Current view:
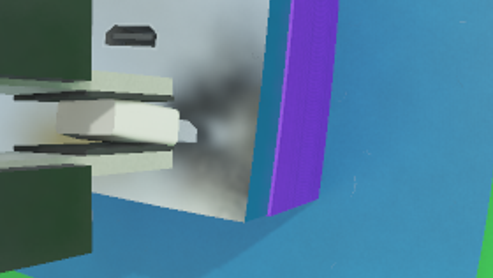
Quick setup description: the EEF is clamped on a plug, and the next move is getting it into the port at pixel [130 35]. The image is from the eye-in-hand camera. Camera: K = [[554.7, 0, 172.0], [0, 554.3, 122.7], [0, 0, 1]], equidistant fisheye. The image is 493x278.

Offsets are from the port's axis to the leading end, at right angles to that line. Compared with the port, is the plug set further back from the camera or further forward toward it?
Further forward

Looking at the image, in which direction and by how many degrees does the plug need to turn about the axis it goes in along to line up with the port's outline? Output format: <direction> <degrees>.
clockwise 5.4

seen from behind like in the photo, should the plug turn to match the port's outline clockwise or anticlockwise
clockwise

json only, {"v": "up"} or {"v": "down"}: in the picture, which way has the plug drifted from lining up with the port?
{"v": "down"}

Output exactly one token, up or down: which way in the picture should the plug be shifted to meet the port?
up

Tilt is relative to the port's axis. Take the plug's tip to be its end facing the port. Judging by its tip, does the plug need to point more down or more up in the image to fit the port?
up

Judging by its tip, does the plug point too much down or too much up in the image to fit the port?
down

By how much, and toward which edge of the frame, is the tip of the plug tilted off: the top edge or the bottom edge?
1.6° toward the bottom edge

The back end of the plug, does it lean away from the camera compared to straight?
Yes
